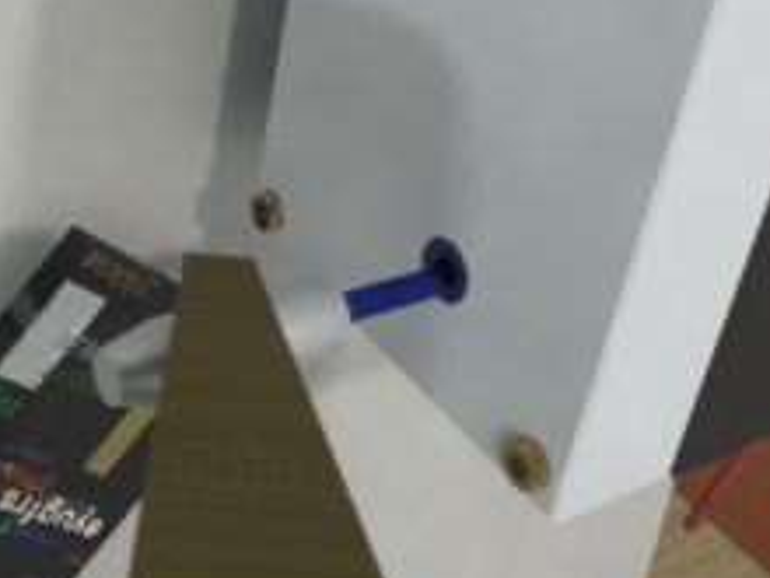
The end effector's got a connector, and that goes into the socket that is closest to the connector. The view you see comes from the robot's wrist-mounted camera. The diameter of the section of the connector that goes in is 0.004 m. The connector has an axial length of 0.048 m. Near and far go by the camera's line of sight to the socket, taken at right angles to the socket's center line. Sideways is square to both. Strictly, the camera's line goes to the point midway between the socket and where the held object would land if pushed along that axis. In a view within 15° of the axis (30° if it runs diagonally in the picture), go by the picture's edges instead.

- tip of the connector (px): (435, 282)
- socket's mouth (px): (444, 270)
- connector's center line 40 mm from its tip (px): (172, 358)
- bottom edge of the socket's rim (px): (450, 287)
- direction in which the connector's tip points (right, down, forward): [0.84, -0.11, 0.53]
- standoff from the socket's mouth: 2 mm
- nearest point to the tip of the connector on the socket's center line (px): (435, 272)
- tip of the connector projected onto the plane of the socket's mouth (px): (444, 279)
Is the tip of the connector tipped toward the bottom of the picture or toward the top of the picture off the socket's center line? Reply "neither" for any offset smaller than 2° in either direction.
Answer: neither
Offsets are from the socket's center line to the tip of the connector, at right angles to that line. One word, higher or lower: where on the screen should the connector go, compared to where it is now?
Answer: higher
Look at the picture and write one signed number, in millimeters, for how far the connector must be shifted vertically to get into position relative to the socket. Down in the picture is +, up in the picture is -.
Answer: -1 mm
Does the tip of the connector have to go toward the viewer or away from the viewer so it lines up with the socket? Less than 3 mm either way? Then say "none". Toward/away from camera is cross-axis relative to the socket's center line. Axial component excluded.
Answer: none
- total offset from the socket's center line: 1 mm
